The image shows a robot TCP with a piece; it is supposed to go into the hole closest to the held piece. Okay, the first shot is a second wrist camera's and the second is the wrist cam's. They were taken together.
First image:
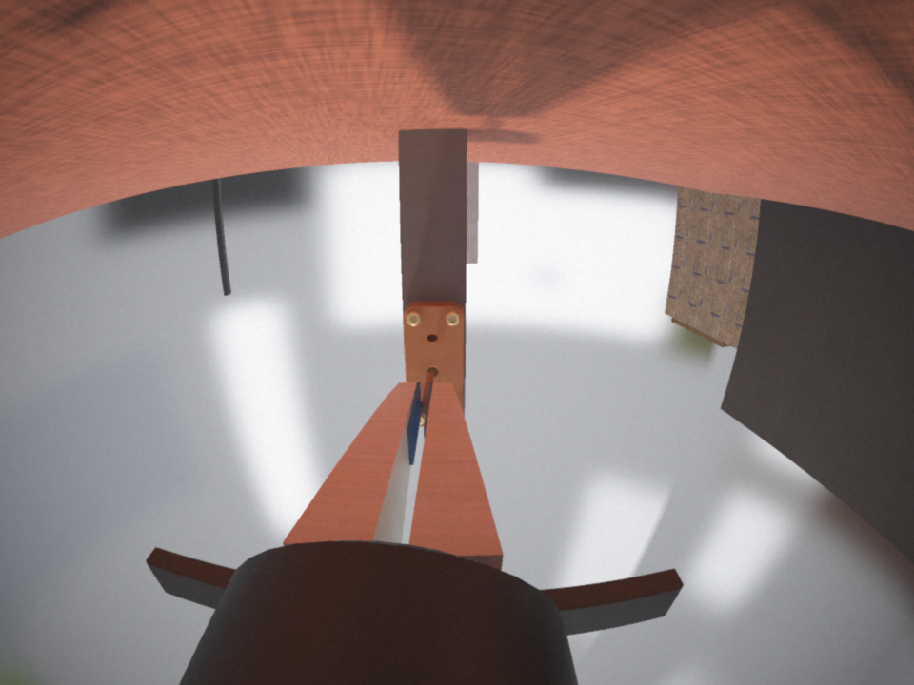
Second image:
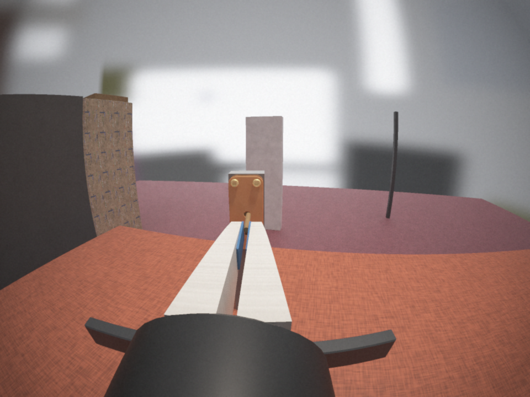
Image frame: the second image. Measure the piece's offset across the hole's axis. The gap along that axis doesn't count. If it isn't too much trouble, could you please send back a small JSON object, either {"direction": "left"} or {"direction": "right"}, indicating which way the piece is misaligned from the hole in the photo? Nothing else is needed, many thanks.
{"direction": "right"}
